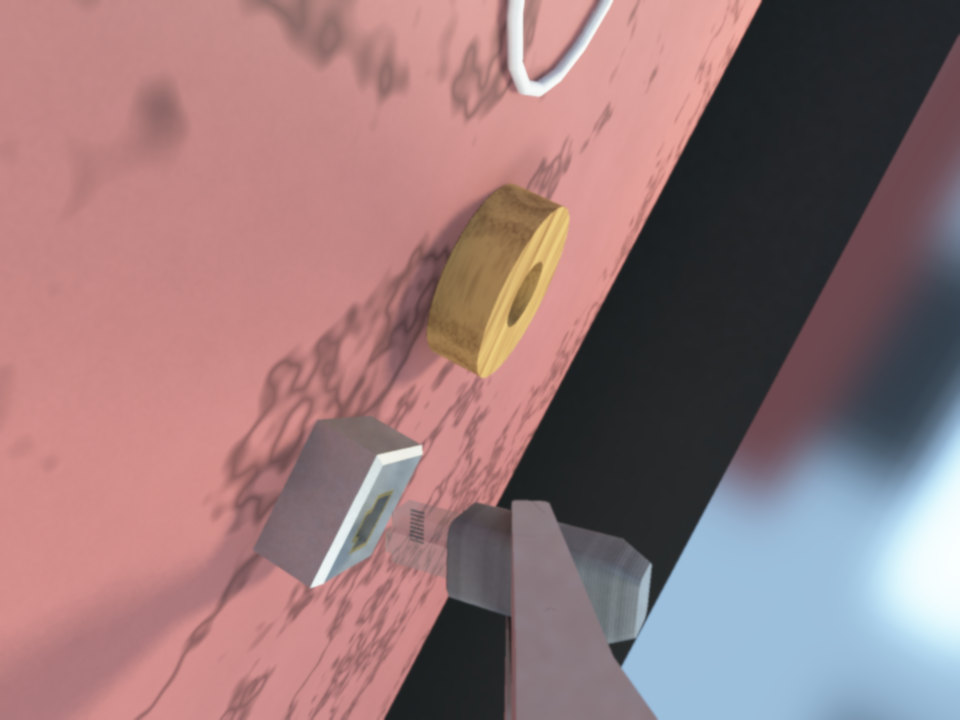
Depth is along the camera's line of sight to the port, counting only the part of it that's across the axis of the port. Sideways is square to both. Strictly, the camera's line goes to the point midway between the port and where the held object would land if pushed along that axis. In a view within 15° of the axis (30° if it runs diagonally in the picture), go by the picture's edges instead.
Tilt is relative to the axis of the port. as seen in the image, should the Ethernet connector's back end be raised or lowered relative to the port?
it should be lowered.

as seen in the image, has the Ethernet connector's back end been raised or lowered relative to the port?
it's been raised.

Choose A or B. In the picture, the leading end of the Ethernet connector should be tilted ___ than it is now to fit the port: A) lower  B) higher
B

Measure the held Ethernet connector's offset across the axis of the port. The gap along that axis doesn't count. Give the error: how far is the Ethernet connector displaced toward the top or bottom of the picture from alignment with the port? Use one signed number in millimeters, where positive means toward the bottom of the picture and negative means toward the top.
-1.5 mm

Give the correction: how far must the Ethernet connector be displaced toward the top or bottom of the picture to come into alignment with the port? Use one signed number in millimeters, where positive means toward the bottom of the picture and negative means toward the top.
+1.5 mm

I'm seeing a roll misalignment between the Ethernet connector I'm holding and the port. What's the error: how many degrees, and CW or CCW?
17.6° CCW

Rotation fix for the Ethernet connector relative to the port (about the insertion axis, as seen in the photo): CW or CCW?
CW

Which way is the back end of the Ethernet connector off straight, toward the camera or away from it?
Toward the camera, by 17.8°.

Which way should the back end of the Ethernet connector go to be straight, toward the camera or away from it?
Away from the camera, by 17.8°.
